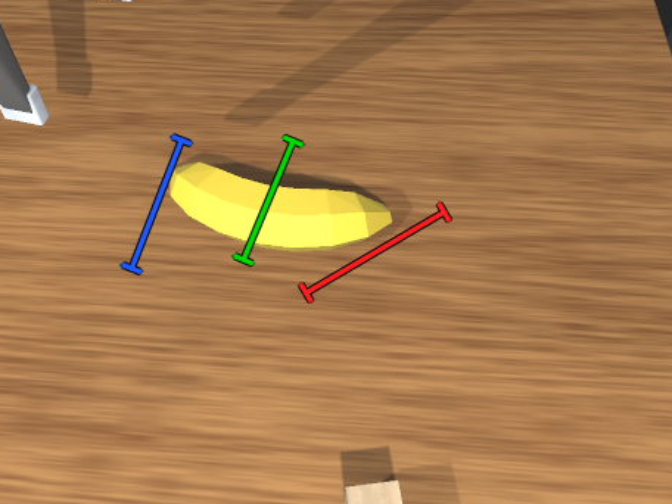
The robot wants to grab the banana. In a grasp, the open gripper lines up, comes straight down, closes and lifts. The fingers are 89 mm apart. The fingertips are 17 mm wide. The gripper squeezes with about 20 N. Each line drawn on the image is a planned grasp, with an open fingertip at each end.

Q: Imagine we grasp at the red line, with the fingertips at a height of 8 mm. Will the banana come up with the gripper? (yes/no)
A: no
